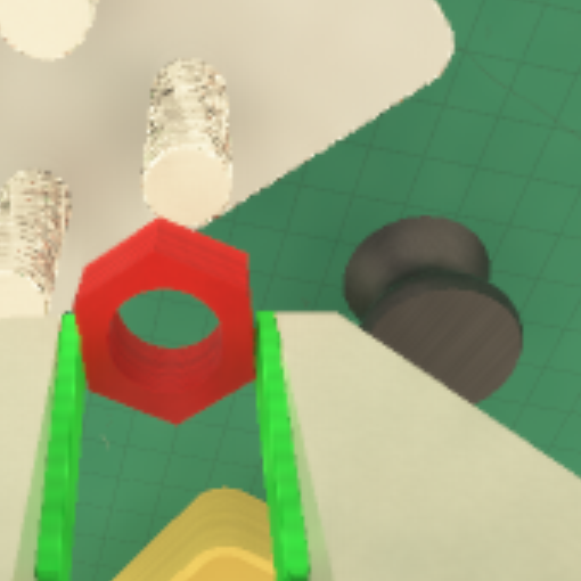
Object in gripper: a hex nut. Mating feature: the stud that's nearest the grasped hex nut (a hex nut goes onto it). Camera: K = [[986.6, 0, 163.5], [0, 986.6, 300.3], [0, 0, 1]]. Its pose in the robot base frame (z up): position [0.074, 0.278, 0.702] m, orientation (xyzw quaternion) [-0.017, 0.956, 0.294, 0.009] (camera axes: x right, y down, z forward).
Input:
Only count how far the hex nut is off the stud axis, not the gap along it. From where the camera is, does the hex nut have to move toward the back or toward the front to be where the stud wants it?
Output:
front
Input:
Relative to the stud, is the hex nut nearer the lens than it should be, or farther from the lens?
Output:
Farther
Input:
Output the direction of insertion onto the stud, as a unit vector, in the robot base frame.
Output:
[0.00, 0.00, -1.00]
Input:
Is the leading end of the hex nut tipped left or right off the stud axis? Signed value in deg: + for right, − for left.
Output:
2.3
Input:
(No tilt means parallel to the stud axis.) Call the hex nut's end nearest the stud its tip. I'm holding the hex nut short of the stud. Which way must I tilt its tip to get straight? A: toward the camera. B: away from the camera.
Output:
A
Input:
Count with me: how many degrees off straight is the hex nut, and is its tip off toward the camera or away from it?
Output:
7.2 degrees, away from the camera.
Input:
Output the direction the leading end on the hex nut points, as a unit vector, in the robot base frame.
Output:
[-0.04, 0.13, -0.99]
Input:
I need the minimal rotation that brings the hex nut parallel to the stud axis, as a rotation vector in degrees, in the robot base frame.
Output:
[-7, -2, 0]
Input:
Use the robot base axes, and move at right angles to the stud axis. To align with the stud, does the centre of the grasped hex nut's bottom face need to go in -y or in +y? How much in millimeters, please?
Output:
-y, 5.8 mm
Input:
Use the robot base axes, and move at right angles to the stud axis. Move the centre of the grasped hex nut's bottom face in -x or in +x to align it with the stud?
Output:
-x
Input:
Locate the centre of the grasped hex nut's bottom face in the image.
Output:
(170, 300)
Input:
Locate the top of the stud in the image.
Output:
(187, 188)
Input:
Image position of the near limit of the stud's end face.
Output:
(188, 147)
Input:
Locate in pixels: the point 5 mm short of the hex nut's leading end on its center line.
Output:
(167, 324)
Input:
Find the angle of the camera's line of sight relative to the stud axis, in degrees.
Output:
27.7°
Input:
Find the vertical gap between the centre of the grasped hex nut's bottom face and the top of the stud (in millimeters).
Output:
13.0 mm
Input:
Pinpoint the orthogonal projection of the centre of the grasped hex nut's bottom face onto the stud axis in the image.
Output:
(185, 251)
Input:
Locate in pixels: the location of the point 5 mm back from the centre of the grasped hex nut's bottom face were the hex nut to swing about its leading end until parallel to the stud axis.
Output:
(169, 329)
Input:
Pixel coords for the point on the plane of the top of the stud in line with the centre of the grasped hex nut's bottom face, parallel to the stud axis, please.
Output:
(173, 234)
